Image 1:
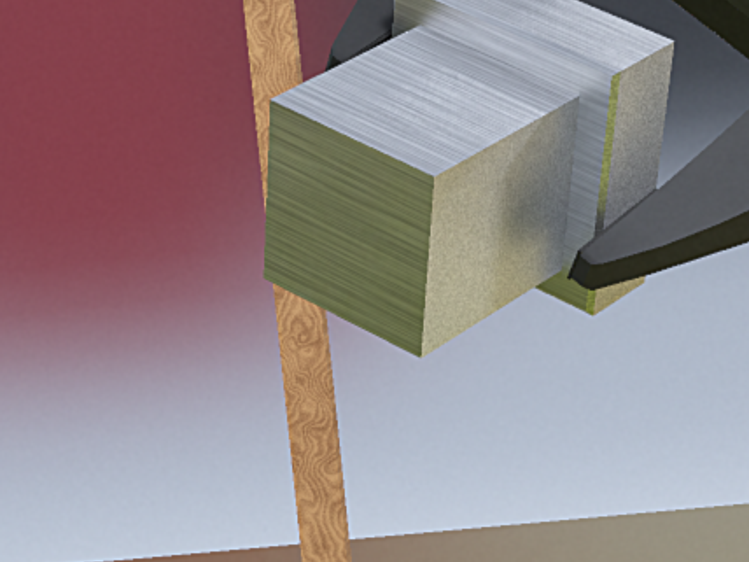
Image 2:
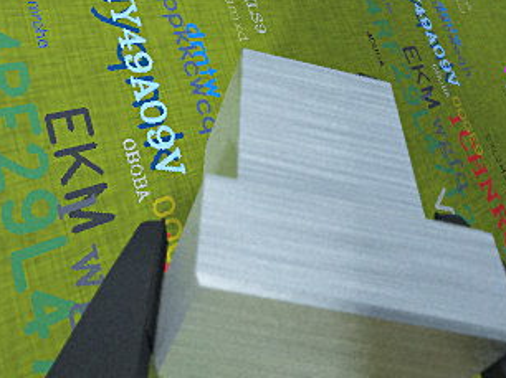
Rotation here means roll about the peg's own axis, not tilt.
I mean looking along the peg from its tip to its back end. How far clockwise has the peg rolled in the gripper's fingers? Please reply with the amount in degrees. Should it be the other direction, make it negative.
-18

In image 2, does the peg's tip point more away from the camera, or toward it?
Away

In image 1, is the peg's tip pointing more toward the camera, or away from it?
Toward

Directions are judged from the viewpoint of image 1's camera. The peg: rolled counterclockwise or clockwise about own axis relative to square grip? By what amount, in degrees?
18 degrees counterclockwise
